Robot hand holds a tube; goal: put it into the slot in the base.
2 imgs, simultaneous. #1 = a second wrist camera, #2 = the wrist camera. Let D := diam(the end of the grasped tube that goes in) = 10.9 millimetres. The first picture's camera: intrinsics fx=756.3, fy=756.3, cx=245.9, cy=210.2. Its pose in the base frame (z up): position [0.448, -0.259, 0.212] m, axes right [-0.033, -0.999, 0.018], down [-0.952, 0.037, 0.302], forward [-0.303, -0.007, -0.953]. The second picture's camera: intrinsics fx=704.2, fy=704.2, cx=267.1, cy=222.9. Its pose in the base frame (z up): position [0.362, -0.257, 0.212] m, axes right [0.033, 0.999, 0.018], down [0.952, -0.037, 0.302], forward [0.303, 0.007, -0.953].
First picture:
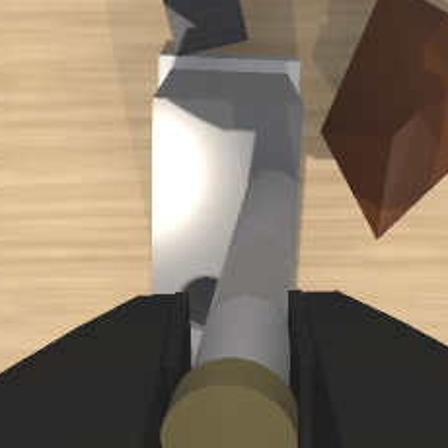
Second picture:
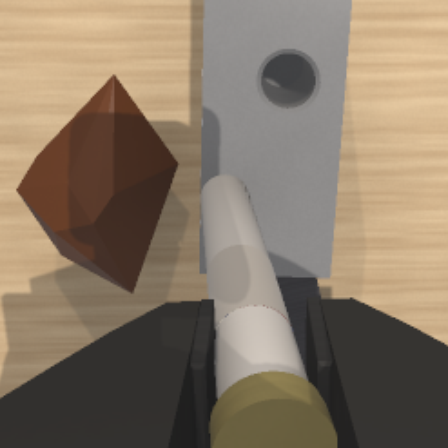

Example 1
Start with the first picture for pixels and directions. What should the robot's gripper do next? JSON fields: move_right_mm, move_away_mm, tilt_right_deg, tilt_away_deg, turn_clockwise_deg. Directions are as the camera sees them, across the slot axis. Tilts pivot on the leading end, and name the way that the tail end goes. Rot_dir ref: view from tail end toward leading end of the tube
{"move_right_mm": -14.6, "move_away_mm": 25.1, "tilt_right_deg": 5, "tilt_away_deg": 1, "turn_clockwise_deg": 0}
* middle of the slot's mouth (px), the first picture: [206, 303]
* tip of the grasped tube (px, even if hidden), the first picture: [272, 193]
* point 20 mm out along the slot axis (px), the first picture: [203, 346]
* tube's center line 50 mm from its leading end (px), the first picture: [256, 281]
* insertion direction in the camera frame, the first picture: [-0.02, -0.30, 0.95]
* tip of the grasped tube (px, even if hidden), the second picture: [224, 196]
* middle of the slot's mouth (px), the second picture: [288, 81]
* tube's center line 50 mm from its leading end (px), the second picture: [242, 287]
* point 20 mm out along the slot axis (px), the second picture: [293, 93]
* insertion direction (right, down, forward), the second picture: [-0.02, -0.30, 0.95]
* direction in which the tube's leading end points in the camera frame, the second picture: [-0.11, -0.32, 0.94]
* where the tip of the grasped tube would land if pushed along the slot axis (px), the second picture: [224, 196]
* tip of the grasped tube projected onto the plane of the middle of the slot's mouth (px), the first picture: [272, 192]
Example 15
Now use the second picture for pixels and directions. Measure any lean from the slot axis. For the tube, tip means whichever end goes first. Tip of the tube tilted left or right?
Left
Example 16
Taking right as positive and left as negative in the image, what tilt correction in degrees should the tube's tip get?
5.5°
